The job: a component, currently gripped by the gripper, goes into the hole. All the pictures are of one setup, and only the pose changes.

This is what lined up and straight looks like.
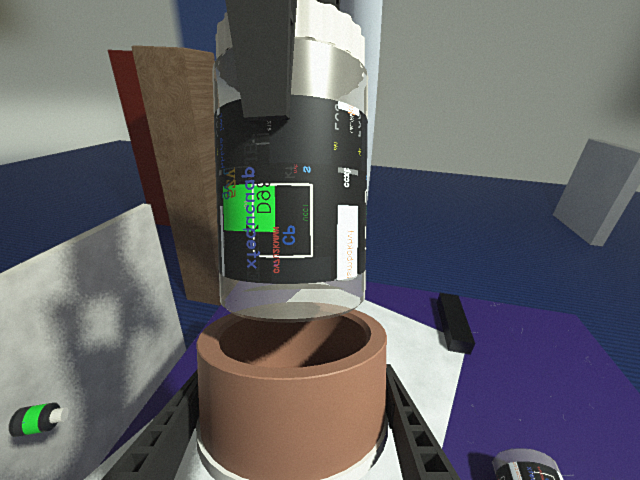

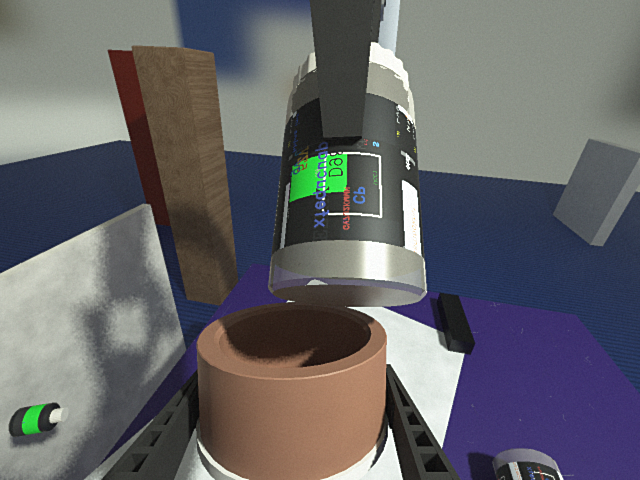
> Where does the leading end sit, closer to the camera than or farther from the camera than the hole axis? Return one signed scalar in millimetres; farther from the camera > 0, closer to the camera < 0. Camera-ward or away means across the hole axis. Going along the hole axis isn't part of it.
-12.1

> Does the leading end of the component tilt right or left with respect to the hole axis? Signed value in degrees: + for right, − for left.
-3

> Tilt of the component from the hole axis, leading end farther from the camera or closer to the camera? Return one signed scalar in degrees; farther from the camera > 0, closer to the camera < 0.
-24
